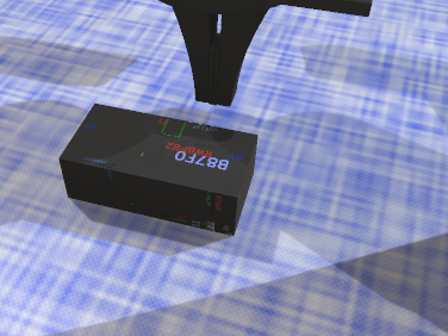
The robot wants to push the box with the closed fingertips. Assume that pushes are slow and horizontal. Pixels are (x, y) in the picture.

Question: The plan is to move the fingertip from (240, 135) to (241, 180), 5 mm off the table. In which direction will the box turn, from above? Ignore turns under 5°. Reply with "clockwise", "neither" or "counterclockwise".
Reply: clockwise
